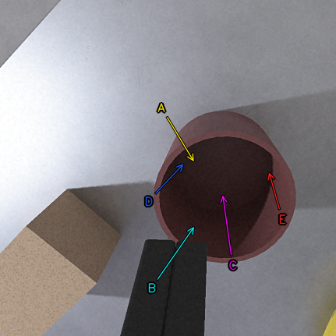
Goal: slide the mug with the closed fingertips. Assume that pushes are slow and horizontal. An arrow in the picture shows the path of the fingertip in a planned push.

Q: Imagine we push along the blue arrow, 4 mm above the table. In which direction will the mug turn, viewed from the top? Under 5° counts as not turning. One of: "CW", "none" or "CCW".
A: CW
